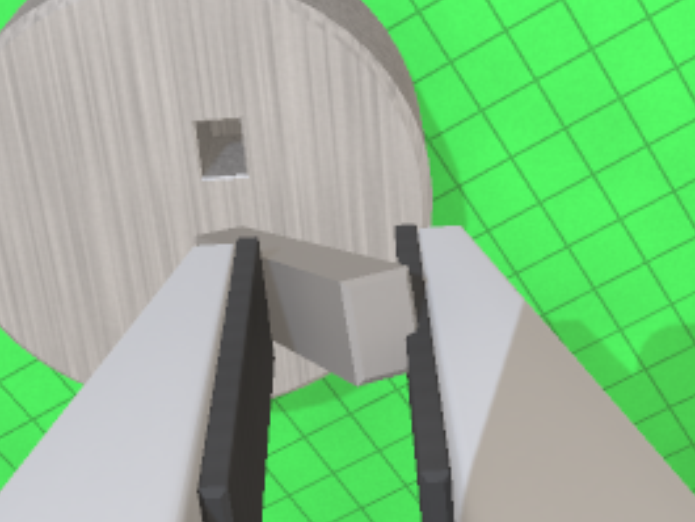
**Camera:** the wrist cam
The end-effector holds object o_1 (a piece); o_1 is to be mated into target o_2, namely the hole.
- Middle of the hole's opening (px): (220, 149)
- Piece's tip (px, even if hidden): (222, 264)
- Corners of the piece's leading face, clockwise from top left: (198, 239), (237, 231), (246, 289), (208, 298)
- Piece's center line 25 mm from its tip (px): (286, 288)
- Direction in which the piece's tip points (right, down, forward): [-0.34, 0.05, 0.94]
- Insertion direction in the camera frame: [0.00, -0.38, 0.92]
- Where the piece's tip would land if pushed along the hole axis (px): (239, 170)
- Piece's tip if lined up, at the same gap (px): (201, 240)
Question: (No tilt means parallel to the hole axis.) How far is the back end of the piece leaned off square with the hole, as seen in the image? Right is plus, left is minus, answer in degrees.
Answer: 15°
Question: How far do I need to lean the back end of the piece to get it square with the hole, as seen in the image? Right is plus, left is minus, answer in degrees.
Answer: -15°
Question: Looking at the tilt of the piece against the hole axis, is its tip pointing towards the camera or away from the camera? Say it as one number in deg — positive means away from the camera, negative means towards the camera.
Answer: 29
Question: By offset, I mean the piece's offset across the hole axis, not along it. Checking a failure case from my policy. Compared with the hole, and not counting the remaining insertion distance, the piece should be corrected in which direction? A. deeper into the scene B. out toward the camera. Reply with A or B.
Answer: B
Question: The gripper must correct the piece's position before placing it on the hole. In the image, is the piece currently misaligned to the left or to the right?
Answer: To the right
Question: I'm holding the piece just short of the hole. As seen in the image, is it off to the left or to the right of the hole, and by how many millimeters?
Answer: To the right, 3.1 mm
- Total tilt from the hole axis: 32 deg
